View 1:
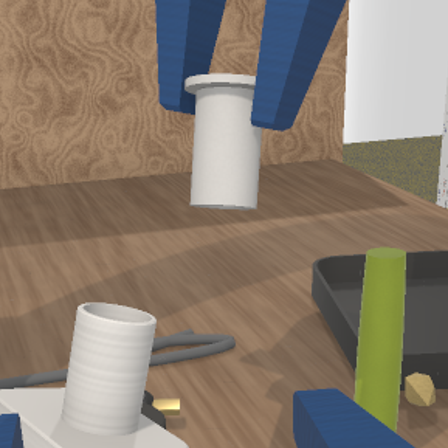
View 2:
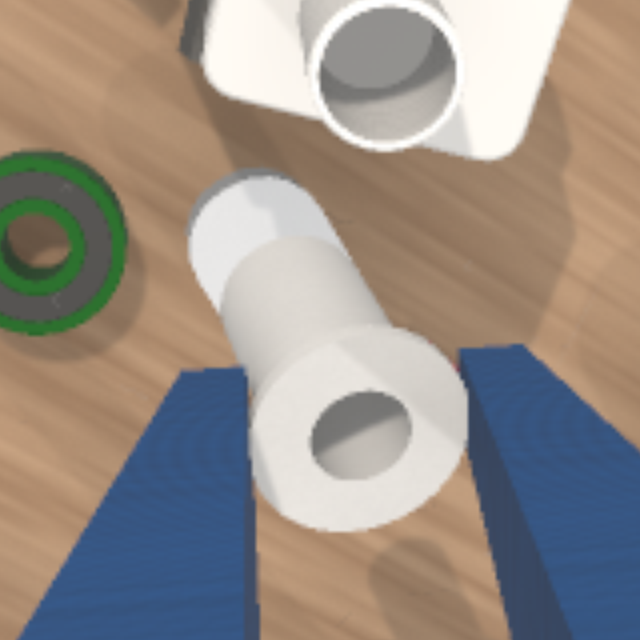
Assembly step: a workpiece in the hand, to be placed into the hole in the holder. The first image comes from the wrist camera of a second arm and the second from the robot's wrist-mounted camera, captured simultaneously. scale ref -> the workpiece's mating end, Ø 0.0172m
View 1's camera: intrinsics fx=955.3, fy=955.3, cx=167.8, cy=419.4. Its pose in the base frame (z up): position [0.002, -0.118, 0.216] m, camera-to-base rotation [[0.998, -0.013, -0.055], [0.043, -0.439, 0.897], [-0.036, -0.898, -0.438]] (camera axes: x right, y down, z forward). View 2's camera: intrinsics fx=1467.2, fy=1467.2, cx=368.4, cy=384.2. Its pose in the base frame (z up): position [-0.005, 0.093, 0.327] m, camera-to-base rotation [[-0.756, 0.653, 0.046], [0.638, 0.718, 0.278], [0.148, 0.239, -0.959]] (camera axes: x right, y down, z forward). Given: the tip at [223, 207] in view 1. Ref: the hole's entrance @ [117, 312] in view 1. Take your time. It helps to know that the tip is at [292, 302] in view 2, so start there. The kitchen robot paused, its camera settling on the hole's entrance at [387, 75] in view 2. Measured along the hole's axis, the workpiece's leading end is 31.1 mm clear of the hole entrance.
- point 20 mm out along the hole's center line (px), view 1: [129, 236]
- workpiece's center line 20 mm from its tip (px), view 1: [228, 126]
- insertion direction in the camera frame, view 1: [-0.17, 0.94, 0.31]
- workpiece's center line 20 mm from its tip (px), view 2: [334, 384]
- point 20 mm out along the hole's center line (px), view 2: [403, 123]
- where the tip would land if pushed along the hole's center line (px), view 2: [284, 207]
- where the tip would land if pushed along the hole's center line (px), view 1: [200, 323]
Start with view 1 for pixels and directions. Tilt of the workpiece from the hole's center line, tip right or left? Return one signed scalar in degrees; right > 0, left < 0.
7.1
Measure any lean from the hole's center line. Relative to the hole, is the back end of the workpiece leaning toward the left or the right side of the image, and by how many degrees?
Toward the left side, 7.1 degrees
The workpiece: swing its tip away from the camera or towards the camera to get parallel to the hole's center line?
away
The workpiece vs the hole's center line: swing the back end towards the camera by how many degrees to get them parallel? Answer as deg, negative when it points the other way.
8.6
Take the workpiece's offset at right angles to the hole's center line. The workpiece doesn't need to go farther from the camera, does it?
No, it doesn't.
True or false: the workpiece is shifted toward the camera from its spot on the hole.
False
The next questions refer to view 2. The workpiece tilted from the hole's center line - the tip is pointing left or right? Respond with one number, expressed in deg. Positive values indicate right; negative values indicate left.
-10.4
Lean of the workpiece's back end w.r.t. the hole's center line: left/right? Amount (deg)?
10.4° right
